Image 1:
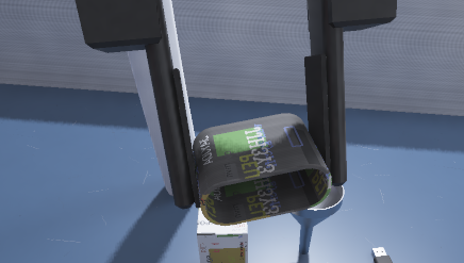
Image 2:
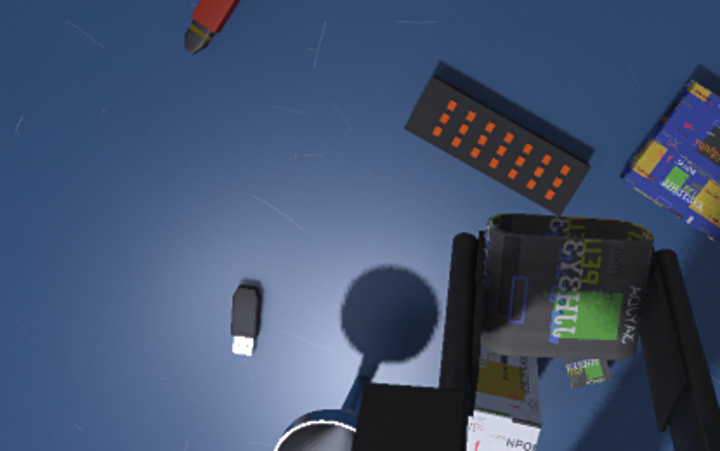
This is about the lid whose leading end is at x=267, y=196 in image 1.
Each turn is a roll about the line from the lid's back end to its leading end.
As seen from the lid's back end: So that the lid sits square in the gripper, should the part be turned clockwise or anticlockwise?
anticlockwise
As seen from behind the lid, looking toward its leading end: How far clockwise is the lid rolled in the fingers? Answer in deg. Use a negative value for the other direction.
5
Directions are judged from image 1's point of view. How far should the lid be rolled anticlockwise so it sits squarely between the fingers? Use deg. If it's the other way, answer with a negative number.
-5
